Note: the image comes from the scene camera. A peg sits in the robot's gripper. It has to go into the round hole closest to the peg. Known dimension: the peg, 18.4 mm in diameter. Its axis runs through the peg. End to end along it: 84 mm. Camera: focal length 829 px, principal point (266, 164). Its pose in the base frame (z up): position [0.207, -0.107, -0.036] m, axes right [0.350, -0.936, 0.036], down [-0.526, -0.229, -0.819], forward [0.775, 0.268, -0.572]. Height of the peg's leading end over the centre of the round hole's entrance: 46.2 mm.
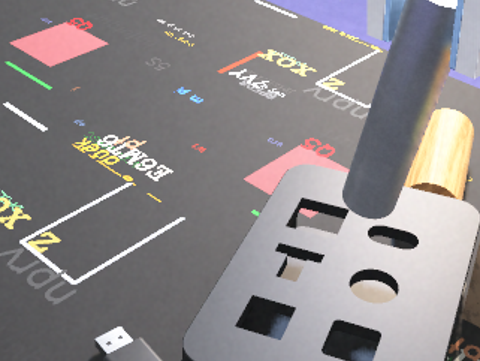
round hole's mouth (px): (374, 285)
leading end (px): (368, 198)
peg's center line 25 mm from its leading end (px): (388, 145)
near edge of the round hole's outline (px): (371, 302)
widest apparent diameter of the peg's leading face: 55 px
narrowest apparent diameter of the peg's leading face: 38 px
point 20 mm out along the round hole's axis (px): (380, 245)
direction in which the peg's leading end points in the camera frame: [-0.16, 0.69, 0.70]
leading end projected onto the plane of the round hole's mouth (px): (355, 298)
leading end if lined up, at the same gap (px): (388, 186)
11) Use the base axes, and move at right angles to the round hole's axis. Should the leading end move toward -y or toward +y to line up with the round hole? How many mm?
-y, 4.7 mm
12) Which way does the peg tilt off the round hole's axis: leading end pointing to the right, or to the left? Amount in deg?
left, 9°
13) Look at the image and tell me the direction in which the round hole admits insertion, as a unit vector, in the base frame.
[0.00, 0.00, -1.00]
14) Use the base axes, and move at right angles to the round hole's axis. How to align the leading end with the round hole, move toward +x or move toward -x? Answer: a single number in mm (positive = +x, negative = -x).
+9.1
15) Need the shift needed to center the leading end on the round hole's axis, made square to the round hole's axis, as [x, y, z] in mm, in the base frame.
[9.1, -4.7, 0.0]
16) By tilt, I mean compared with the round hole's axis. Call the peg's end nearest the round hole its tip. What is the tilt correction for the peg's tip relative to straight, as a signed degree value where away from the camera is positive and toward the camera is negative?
-9°
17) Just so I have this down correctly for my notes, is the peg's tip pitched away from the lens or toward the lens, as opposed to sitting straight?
Away
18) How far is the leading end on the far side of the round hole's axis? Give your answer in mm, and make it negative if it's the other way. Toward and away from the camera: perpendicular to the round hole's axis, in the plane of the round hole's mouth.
-8.2
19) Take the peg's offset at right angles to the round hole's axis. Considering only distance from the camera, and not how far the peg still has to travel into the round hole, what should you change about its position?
Move it farther from the camera
